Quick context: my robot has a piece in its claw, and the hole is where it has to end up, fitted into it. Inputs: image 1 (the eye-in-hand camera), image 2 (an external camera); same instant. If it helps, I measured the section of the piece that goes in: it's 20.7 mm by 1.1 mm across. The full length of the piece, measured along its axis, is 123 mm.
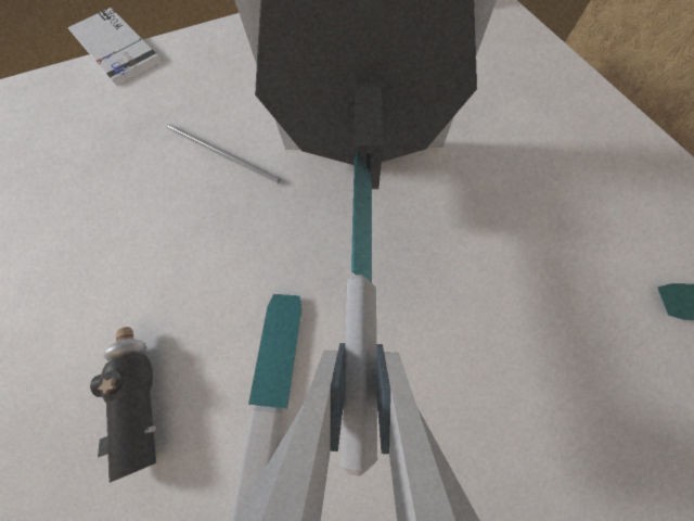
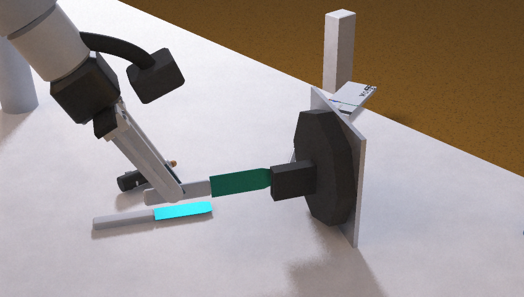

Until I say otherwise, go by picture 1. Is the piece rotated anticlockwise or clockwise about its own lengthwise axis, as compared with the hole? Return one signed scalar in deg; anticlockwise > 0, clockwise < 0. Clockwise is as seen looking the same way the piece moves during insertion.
21
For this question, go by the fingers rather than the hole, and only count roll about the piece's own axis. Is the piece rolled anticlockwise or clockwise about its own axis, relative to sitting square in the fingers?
Anticlockwise
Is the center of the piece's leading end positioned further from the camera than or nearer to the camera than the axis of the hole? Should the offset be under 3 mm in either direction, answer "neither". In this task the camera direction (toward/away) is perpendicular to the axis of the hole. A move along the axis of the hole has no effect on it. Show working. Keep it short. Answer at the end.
Picture 1: tip at (363, 161), hole at (367, 169)
Picture 2: tip at (270, 177), hole at (272, 184)
Let g be the gap along the axis, d the offset away from picture 1's camera, and s the offset to the right in picture 1
s ≈ -1.9 mm
In picture 1 it looks -3.9 mm out along the axis: 0.77 g + 0.64 d + 0.01 s = -3.9
In picture 2 it looks -6.9 mm across the axis (down is positive): 0.83 d + 0.56 s = -6.9
Solving: g = 0.8 mm, d = -7.0 mm
Answer: Nearer
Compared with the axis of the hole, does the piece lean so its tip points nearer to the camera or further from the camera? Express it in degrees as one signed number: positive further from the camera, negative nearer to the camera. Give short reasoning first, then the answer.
Tip at (363, 161)
50 mm back along its center line: (362, 257)
If it were straight, that would be at (363, 257)
The difference has a component of 0.5 px nearer to the camera
At about 0.93 px/mm, that's 0.5 / 0.93 = 0.5 mm
Its rear end leans asin(0.5 / 50) = 1° that way, so its tip points further from the camera
Answer: 1
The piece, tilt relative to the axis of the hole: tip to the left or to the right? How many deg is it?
1 deg right
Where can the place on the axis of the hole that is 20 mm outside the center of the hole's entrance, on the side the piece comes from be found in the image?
(368, 203)
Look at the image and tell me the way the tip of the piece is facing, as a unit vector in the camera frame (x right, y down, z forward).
[0.03, -0.92, 0.38]
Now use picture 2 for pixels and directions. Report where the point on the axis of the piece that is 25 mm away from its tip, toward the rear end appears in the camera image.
(245, 181)
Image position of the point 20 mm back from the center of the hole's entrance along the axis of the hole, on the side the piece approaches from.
(252, 187)
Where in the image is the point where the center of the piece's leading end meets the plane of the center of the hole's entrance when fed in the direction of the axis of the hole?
(271, 176)
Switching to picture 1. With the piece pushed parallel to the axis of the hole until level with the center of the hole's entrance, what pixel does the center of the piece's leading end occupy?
(363, 160)
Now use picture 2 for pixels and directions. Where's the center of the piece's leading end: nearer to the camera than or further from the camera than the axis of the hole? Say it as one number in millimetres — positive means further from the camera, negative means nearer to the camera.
-2.2
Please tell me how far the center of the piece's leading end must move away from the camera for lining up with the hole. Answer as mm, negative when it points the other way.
2.2
